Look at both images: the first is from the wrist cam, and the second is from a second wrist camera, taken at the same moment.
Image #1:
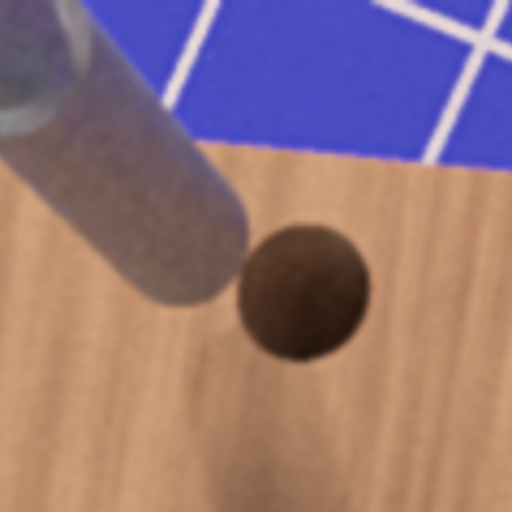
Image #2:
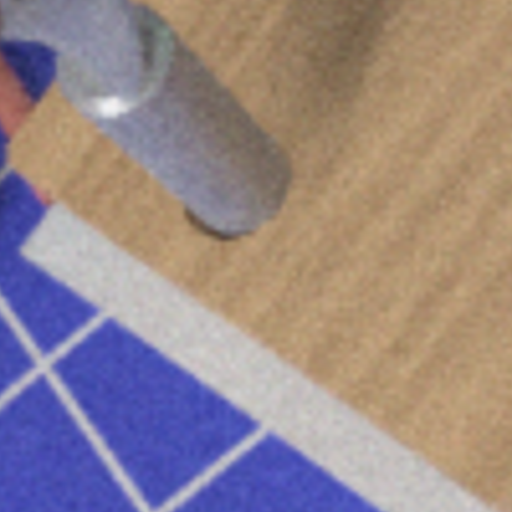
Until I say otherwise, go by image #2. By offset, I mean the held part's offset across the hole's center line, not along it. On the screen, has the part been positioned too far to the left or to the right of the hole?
It has been positioned too far to the right.
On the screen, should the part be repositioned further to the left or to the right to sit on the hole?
It should be repositioned further to the left.
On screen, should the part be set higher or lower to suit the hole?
higher
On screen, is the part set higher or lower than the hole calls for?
lower
